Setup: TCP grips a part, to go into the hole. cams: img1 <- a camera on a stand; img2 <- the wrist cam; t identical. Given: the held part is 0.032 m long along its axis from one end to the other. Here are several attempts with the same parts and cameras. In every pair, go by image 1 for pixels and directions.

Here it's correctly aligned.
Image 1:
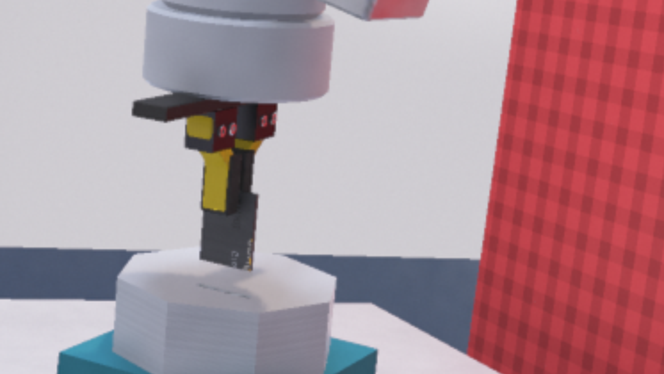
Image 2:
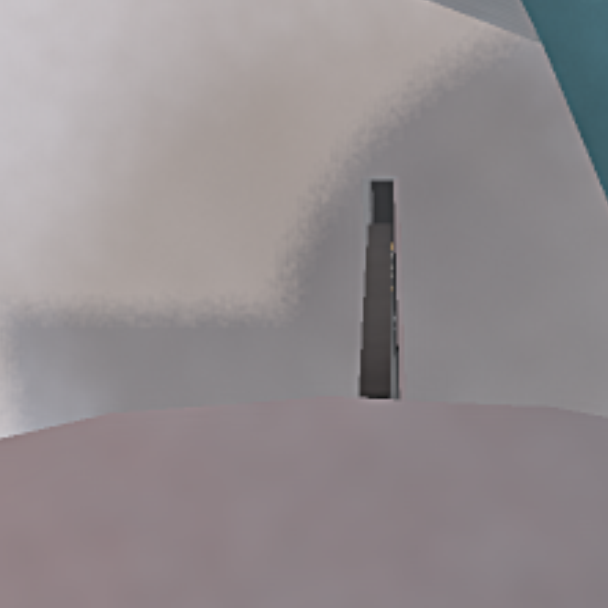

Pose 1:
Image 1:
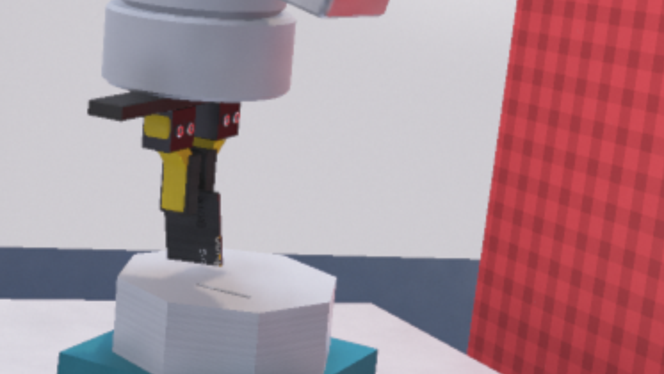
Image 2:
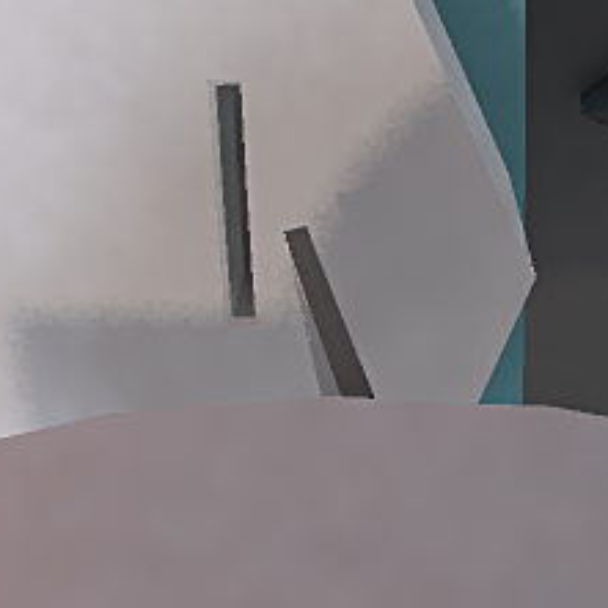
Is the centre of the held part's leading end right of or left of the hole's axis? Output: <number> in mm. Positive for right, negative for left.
-12.5
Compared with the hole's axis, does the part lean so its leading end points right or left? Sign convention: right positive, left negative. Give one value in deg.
6
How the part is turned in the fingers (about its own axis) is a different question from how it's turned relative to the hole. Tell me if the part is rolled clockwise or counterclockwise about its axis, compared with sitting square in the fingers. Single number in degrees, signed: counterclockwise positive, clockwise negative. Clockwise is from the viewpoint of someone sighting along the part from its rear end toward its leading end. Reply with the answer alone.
9
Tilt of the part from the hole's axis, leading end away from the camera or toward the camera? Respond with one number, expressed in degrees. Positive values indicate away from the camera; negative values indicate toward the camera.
10
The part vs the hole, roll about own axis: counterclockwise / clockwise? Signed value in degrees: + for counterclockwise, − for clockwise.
9
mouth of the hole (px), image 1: (223, 290)
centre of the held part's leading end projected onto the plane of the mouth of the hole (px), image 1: (192, 290)
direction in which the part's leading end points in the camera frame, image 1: [0.04, 0.93, 0.36]
